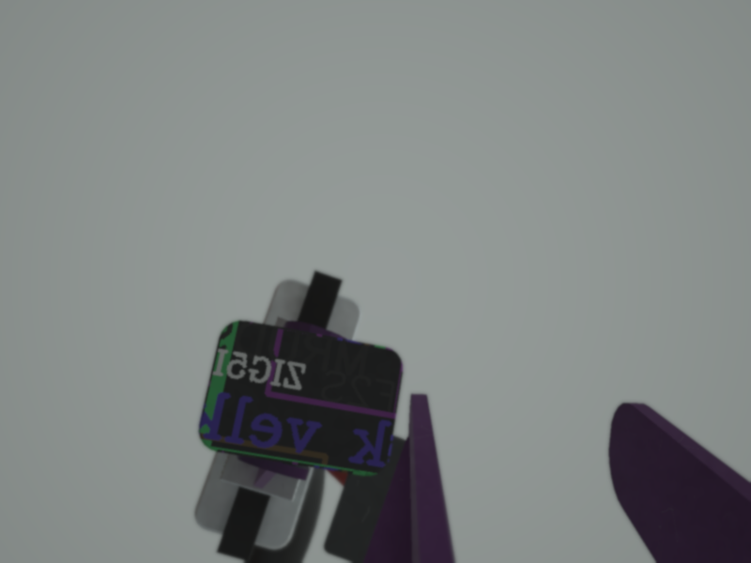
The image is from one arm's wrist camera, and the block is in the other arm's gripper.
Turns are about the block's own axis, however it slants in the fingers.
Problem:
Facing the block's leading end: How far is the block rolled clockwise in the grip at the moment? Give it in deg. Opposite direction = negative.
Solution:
-8
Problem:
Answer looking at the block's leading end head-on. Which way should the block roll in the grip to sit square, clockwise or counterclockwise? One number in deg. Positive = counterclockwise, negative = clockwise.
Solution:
-8
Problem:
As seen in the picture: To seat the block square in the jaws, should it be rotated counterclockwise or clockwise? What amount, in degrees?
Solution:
Clockwise, 8°
